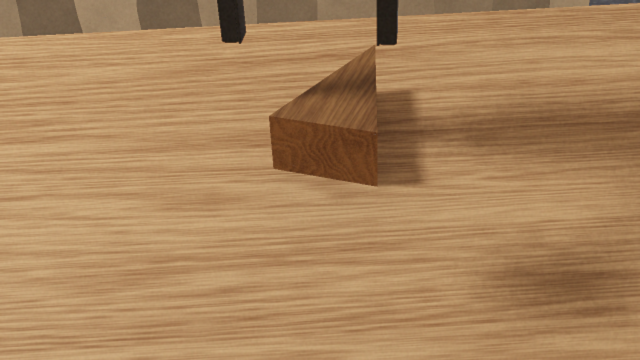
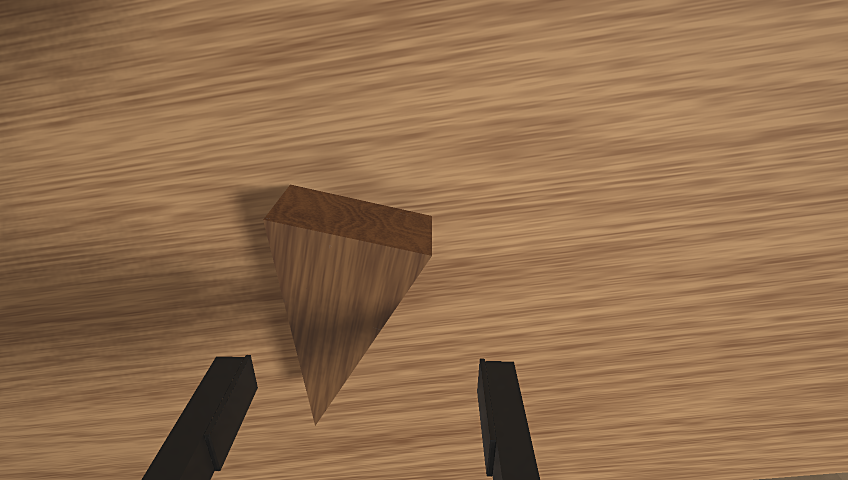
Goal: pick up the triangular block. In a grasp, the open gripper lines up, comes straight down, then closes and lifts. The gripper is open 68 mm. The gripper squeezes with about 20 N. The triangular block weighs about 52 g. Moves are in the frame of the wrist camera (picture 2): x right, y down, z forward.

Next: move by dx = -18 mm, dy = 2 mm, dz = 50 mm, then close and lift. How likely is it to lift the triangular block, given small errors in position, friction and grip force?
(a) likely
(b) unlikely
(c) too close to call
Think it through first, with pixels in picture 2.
Open fingertips: (255, 340) and (419, 343)
Their height above the table: 21 mm
Way in: clear.
The fingers overlap it by 12 mm from their tips.
Width at the pads: 27 mm
Once gripped, the pads press on it about 15° from head-on.
Weight: about 52 g
Center of mass: (343, 286), 24 mm horizontally from the middle of where it's gripped
The pads can hold that.
Answer: a

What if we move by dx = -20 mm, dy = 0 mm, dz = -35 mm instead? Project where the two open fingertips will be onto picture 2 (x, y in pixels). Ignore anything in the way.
(111, 414) and (407, 419)

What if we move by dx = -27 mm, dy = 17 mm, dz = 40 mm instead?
(223, 385) and (397, 389)

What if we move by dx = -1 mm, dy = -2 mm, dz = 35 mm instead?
(286, 339) and (465, 342)

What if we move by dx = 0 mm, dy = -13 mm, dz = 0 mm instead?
(254, 326) and (478, 330)

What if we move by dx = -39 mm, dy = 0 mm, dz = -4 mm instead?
(117, 375) and (346, 379)

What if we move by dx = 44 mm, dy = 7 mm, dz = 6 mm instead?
(399, 387) and (614, 391)

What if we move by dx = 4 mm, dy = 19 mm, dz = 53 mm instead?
(309, 379) and (471, 381)
